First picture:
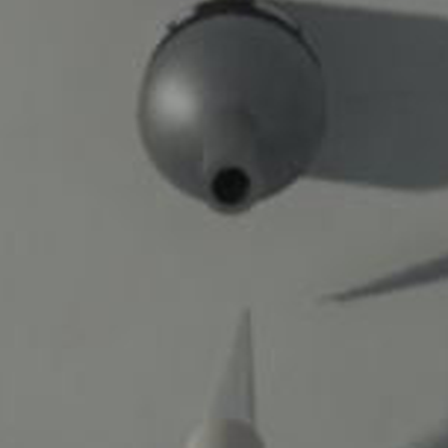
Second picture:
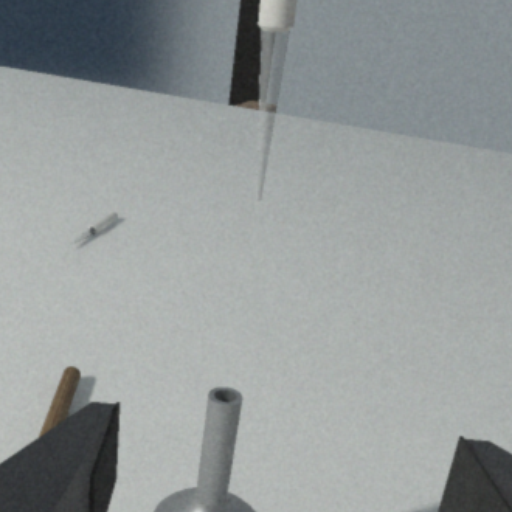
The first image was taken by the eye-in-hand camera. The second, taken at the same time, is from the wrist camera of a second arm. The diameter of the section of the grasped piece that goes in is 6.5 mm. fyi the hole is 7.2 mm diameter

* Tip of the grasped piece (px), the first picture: (245, 311)
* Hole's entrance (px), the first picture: (231, 186)
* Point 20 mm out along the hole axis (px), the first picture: (230, 220)
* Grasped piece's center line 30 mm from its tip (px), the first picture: (232, 408)
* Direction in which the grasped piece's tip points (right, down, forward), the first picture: [0.11, -0.42, 0.90]
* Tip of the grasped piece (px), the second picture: (258, 200)
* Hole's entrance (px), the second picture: (225, 396)
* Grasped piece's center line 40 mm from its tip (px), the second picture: (275, 29)
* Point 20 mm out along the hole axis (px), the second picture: (233, 339)
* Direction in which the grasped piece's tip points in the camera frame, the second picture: [-0.03, 0.82, 0.57]
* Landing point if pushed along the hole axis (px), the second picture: (230, 394)
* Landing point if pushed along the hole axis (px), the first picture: (243, 185)
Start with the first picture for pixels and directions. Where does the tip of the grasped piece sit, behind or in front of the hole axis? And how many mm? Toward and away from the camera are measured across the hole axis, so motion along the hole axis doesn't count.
0 mm
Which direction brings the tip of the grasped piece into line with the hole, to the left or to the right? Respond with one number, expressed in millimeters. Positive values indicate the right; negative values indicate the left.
-2
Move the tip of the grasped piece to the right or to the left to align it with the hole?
Left
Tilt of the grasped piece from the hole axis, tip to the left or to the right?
Right
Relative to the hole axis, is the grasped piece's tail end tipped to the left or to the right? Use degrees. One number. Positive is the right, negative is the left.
-3
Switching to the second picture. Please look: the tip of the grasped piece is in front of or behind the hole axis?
Behind
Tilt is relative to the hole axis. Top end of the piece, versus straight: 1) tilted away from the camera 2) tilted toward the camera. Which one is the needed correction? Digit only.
1
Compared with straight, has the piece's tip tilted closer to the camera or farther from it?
Farther from the camera.
